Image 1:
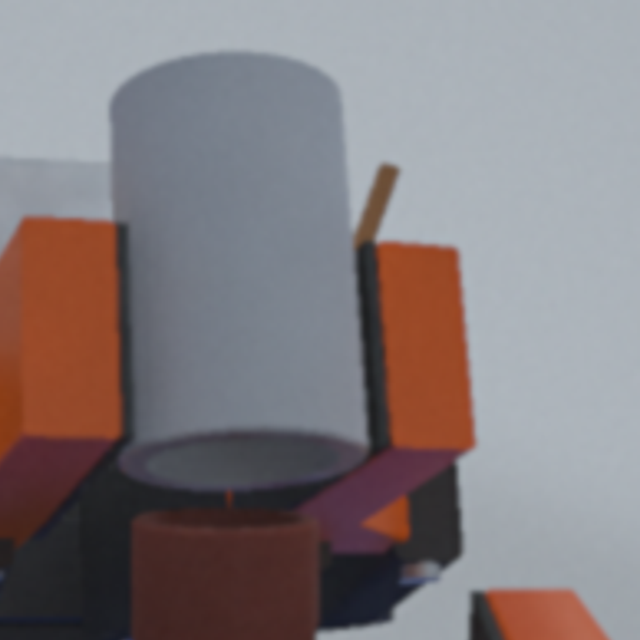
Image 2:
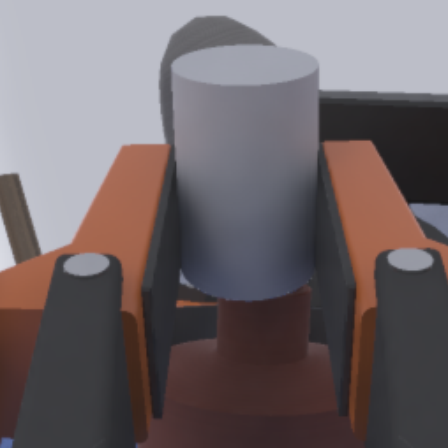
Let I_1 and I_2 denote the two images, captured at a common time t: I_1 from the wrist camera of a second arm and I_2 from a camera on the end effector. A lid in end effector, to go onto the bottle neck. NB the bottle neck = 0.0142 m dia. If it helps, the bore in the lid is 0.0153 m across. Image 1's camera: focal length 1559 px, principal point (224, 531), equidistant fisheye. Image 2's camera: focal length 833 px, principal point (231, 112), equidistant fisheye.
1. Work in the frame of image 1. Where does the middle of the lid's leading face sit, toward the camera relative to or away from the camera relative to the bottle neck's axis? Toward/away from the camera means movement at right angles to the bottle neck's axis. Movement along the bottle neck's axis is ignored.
Away
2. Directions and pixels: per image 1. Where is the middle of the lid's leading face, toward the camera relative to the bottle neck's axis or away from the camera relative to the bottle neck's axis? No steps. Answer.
Away
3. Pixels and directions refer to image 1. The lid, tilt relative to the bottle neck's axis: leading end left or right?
Right
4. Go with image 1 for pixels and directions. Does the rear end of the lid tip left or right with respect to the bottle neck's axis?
Left
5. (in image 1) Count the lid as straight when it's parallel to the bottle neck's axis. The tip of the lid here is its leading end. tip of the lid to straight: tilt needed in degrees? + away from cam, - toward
+19°
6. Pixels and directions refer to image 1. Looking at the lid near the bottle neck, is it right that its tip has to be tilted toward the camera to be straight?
No
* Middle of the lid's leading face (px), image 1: (243, 462)
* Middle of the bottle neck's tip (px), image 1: (225, 518)
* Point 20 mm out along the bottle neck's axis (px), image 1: (225, 253)
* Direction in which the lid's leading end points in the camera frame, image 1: [0.04, 0.98, -0.19]
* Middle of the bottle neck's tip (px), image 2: (265, 286)
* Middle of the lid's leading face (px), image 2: (248, 266)
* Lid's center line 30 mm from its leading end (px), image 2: (245, 71)
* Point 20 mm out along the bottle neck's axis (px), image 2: (269, 156)
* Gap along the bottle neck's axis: 3.8 mm
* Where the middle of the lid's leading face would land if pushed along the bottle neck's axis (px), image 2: (247, 291)
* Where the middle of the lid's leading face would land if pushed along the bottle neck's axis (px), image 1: (243, 510)
